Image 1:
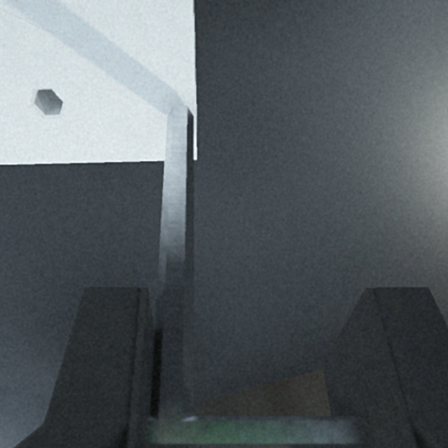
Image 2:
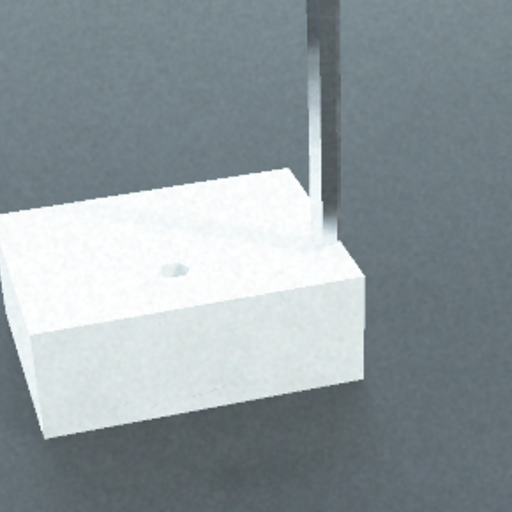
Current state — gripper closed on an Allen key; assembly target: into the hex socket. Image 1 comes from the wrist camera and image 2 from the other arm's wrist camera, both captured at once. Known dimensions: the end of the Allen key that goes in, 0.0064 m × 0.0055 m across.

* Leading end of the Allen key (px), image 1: [180, 115]
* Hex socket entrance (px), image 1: [47, 104]
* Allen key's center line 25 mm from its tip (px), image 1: [178, 186]
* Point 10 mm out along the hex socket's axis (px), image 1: [39, 129]
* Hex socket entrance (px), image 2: [173, 268]
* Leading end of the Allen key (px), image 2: [326, 239]
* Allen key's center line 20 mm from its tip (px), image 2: [325, 148]
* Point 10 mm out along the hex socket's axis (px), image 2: [169, 223]
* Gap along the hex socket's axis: 2.0 mm
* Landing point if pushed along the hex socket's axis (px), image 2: [326, 248]
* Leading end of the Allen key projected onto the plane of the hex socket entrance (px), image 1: [180, 110]
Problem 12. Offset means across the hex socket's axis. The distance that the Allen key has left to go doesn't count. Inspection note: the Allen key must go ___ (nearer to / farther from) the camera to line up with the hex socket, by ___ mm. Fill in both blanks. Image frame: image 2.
Nearer to, 5.4 mm
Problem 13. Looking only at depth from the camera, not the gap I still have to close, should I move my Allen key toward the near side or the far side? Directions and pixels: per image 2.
Toward the near side.
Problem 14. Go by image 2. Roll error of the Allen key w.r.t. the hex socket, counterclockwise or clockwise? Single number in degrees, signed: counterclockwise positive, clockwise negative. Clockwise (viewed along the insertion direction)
-2
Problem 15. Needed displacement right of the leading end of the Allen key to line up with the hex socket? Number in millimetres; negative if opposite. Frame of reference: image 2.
-31.1
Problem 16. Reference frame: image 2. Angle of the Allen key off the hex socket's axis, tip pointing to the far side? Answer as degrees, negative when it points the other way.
0
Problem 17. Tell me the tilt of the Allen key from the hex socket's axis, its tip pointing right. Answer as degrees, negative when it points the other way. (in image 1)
0
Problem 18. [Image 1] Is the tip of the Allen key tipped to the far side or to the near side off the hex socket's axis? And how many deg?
0°
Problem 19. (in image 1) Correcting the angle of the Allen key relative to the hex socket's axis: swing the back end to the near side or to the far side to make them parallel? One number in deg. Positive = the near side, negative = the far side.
0
